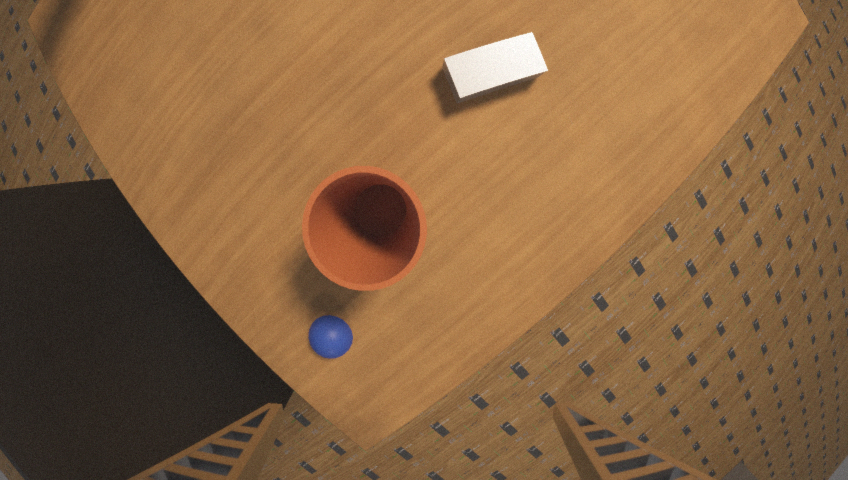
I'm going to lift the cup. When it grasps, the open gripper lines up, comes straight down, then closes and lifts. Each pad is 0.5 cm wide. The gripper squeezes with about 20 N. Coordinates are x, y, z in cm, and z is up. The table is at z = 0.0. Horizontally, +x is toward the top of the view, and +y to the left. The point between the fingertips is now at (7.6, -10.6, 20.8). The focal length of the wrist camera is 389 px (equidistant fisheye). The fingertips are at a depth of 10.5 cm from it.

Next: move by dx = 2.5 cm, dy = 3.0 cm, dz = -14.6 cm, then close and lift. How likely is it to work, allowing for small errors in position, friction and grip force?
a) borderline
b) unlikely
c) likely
c

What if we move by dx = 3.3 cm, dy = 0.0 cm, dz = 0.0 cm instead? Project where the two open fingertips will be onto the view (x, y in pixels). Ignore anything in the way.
(267, 311) and (568, 310)

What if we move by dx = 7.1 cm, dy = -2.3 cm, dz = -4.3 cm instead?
(367, 166) and (588, 171)
